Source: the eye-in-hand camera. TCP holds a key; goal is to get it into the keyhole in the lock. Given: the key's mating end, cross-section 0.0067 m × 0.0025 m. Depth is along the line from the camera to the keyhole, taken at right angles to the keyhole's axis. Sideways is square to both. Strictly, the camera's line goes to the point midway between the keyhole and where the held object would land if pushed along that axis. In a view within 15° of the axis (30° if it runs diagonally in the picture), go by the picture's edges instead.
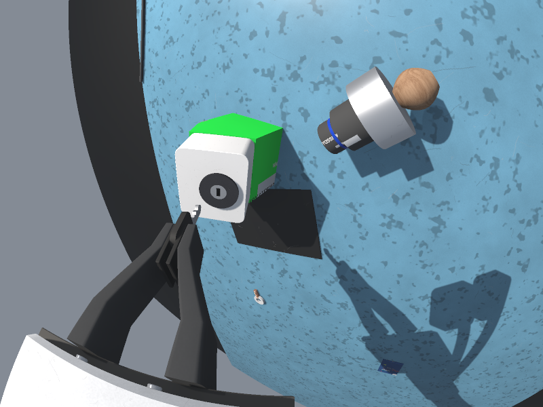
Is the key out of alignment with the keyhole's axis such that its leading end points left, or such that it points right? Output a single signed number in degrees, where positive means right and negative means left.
-1
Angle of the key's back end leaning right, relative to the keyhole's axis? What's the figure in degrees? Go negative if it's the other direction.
1
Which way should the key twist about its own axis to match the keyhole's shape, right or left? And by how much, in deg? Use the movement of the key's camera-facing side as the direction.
Hard to tell from this view: probably between 3° right and 36° right. A closer look or another angle would help.
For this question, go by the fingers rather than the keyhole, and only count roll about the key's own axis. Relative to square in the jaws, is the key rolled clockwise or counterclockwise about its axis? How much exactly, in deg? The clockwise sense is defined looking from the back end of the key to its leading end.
Unclear from this view: probably between 23° clockwise and 10° counterclockwise. A closer look or another angle would help.
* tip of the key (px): x=199, y=205
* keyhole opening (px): x=218, y=192
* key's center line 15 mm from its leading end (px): x=192, y=220
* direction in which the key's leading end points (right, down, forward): [0.05, -0.60, 0.80]
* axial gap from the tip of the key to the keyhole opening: 21.0 mm
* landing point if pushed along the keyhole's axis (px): x=207, y=189
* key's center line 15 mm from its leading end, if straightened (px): x=192, y=220
